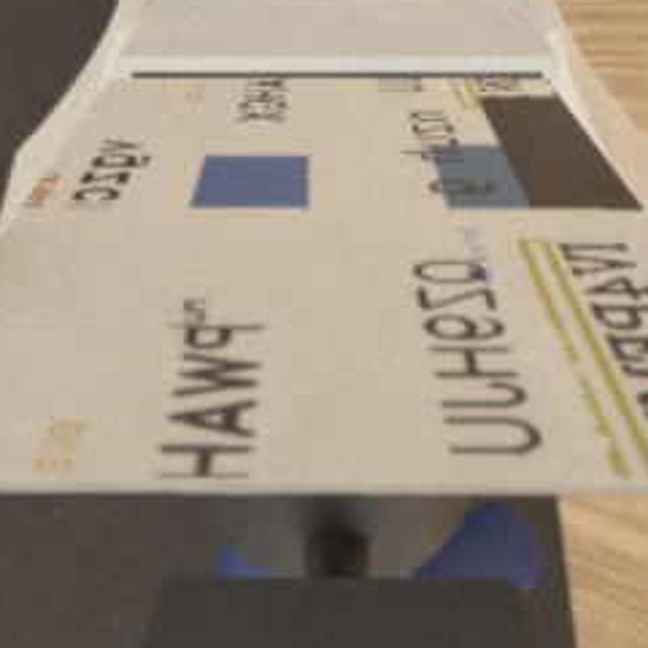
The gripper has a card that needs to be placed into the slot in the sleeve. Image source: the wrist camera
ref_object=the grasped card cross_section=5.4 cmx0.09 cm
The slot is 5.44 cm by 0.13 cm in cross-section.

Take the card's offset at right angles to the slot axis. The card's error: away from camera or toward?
Toward the camera.
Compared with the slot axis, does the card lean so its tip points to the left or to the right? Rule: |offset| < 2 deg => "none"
none
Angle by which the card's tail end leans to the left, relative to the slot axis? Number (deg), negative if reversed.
-1
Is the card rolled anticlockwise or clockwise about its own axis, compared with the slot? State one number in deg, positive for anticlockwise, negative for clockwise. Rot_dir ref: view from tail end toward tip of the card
-1
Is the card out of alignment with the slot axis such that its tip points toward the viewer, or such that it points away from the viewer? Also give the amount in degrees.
3 deg away
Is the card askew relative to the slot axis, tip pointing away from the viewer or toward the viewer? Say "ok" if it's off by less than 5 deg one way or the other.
ok
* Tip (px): (328, 81)
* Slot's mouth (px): (335, 76)
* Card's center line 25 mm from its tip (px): (330, 142)
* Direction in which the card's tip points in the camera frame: [0.01, -0.32, 0.95]
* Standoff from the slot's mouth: 9.8 mm
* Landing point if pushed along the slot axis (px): (328, 59)
